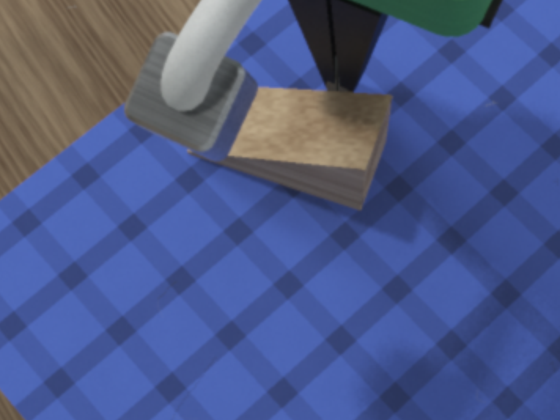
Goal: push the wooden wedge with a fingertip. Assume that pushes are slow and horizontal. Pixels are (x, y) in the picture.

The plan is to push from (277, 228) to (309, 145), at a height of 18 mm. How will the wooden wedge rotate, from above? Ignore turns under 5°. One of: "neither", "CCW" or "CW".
neither
